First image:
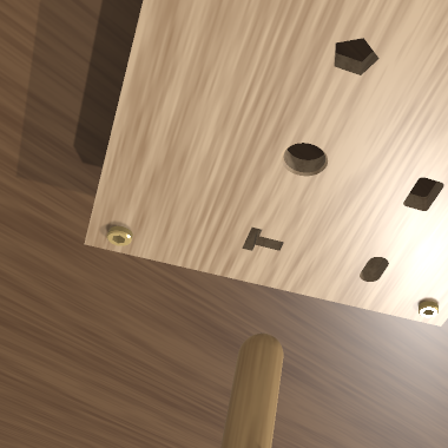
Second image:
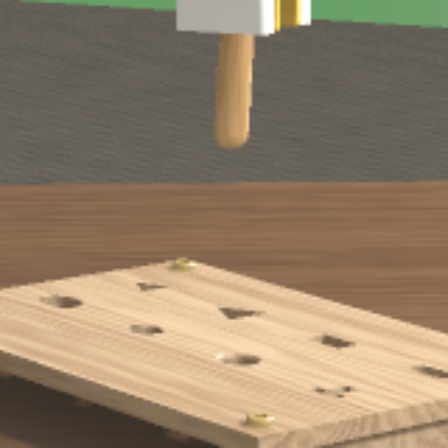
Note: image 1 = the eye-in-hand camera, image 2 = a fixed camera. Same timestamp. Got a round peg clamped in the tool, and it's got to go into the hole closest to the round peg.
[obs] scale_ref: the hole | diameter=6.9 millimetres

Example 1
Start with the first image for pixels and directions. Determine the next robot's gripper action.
Move the round peg 2.0 mm to the right and 2.6 mm further from the camera. Then push it straight in.

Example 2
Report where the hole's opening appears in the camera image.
(304,159)

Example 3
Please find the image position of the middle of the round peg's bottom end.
(263,337)

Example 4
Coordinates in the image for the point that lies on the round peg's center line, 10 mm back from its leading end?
(251,411)

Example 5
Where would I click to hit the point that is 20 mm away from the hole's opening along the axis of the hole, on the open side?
(291,255)

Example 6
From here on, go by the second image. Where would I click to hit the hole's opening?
(238,359)

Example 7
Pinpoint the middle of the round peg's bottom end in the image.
(230,148)

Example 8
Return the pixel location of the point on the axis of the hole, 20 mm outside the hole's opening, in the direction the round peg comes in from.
(245,241)

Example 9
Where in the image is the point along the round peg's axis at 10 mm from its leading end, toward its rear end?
(233,87)

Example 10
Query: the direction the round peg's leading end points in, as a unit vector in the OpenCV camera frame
[-0.02, 0.95, 0.31]

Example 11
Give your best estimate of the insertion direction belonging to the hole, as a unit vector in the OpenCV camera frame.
[-0.02, 0.95, 0.31]

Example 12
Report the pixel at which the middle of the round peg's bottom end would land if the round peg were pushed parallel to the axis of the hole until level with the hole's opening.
(218,358)

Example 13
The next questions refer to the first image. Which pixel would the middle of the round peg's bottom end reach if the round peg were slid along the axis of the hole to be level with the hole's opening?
(293,146)
